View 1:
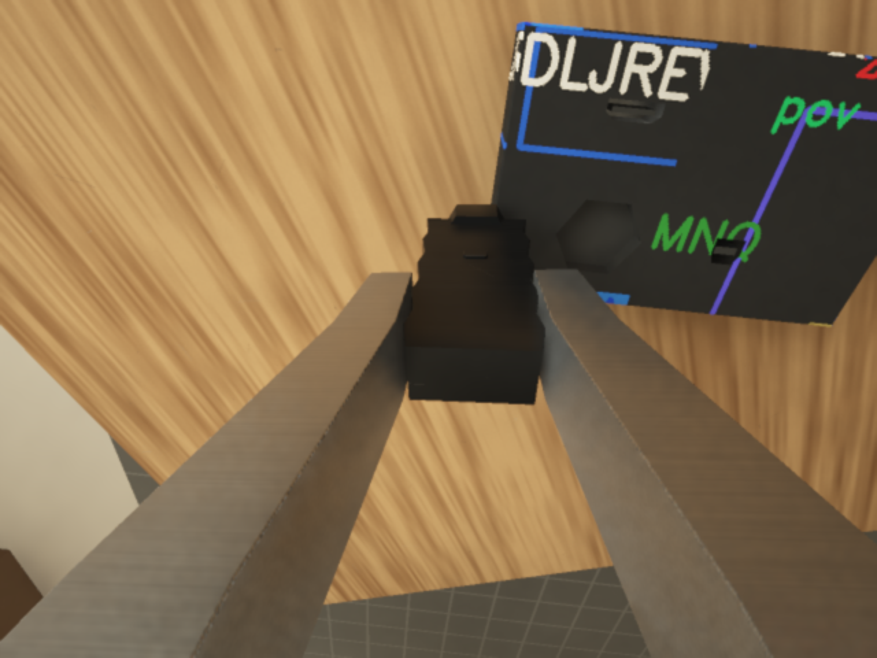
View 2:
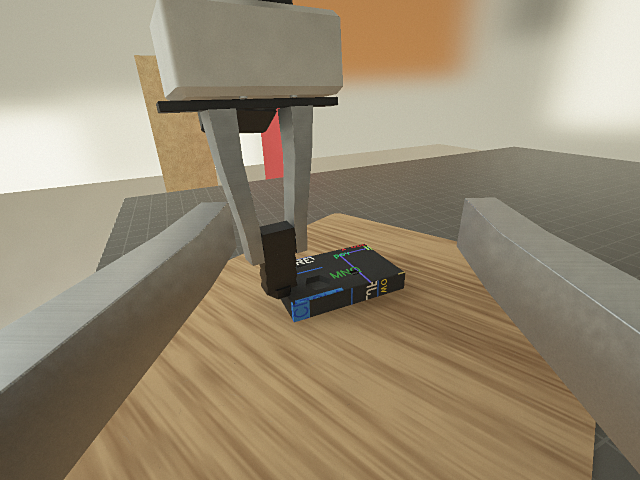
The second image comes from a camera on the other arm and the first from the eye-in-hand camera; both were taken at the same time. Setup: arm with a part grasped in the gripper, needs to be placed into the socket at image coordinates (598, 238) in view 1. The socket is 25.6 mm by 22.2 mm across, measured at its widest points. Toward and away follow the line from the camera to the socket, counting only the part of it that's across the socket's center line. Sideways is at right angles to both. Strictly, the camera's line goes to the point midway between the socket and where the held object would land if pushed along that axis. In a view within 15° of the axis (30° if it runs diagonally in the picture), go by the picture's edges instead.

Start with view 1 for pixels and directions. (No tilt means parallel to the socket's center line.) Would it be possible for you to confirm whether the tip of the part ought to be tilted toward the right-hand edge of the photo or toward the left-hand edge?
It ought to be tilted toward the left-hand edge.
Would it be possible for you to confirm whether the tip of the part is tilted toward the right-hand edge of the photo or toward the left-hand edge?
It is tilted toward the right-hand edge.
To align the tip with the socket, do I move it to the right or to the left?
Right
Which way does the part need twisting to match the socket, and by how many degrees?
Clockwise, 6°
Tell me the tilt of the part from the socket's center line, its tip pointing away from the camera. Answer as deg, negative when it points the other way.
-5
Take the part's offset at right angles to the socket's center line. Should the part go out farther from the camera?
Yes
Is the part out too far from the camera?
No
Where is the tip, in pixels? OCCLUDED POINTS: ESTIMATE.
(475, 233)
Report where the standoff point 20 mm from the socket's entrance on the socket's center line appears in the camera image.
(615, 266)
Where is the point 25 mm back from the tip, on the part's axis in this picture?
(474, 277)
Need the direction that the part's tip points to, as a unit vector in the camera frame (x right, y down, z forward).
[0.08, -0.61, 0.79]
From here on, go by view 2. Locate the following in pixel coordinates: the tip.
(279, 291)
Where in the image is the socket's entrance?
(317, 282)
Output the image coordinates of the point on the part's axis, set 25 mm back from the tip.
(278, 267)
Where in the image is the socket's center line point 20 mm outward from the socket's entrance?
(317, 262)
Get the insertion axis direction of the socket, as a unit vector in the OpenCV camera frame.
[0.03, 0.91, 0.41]
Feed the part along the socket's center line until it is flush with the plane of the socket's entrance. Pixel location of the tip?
(279, 293)
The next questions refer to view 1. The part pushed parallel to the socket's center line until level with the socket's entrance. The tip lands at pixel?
(475, 231)
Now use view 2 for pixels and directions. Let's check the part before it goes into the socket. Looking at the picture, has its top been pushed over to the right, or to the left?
Right
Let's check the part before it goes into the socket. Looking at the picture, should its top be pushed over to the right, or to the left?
Left
